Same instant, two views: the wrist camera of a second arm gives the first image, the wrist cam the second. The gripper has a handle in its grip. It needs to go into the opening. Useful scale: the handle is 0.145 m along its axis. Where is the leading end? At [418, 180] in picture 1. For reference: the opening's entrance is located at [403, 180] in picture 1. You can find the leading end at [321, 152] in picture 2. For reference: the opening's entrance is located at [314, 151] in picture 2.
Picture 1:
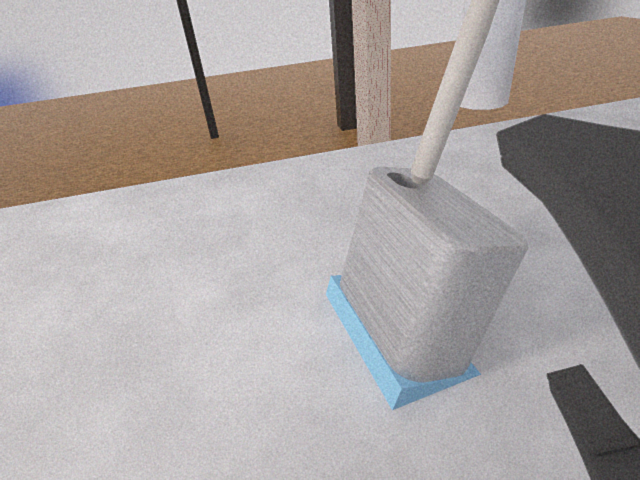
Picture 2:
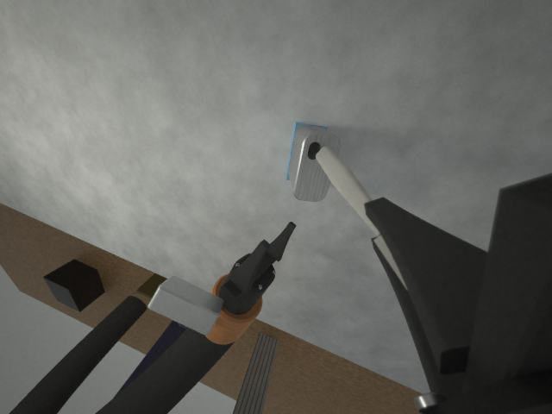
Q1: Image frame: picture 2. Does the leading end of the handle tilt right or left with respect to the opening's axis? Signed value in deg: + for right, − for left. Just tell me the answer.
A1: 0

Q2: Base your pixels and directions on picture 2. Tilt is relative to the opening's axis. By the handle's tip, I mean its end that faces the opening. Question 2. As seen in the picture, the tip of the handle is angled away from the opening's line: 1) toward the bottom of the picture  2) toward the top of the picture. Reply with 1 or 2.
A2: 2

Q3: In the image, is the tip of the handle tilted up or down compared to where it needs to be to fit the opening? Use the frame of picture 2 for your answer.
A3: up

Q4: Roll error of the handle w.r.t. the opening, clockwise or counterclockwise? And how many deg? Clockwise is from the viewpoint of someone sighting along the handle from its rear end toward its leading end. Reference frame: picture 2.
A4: 33 deg clockwise

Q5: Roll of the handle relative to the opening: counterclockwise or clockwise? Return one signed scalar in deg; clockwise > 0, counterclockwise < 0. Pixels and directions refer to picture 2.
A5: 33

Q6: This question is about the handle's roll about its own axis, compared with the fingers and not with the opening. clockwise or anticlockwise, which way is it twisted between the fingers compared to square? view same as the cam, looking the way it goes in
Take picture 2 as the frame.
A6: anticlockwise

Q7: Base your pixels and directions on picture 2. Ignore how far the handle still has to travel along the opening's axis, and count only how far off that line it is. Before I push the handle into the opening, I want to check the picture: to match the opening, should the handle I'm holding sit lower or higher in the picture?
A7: higher

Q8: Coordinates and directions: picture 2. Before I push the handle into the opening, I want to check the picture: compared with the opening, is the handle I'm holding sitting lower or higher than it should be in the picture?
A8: lower
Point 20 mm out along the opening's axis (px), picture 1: [417, 134]
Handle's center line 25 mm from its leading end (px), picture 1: [439, 124]
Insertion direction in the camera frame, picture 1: [-0.19, 0.86, 0.48]
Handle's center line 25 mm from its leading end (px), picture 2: [328, 161]
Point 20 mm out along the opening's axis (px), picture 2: [318, 156]
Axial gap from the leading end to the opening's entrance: 0.4 mm
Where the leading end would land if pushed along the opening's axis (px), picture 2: [321, 152]
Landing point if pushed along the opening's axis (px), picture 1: [418, 181]

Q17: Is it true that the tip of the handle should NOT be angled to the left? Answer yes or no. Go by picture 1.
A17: yes
